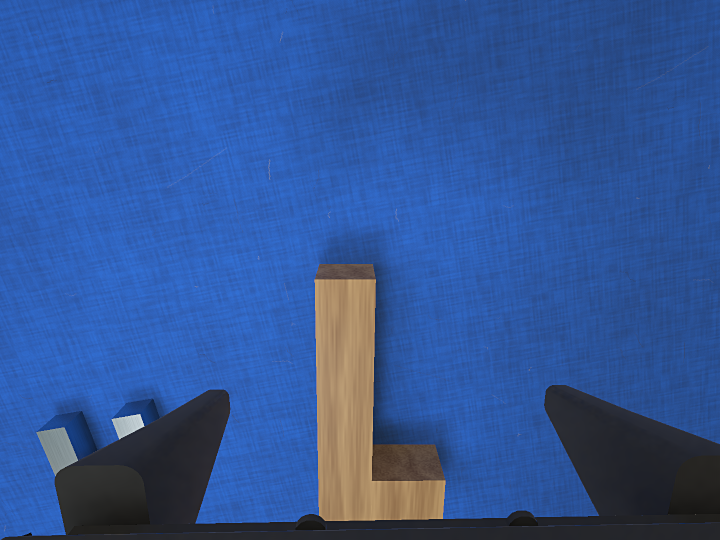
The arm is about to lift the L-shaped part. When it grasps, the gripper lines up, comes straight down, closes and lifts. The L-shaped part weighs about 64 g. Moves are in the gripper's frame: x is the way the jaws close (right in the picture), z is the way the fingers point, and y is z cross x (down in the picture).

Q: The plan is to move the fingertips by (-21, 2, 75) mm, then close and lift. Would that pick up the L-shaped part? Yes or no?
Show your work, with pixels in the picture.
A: Open fingertips: (229, 315) and (427, 312)
Their height above the table: 12 mm
Way in: clear.
The fingers overlap it by 15 mm from their tips.
Width at the pads: 25 mm
Once gripped, the pads press on it head-on.
Weight: about 64 g
Center of mass: (359, 416), 53 mm horizontally from the middle of where it's gripped
The pads can hold that.
Answer: Yes

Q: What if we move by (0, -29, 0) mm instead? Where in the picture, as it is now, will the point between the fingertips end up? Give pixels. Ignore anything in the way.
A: (389, 305)

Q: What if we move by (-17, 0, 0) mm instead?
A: (330, 400)

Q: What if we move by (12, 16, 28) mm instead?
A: (415, 397)

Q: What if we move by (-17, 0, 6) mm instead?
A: (329, 389)

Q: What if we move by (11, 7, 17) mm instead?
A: (416, 391)

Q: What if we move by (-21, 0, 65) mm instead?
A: (328, 318)

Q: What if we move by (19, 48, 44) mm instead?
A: (423, 442)
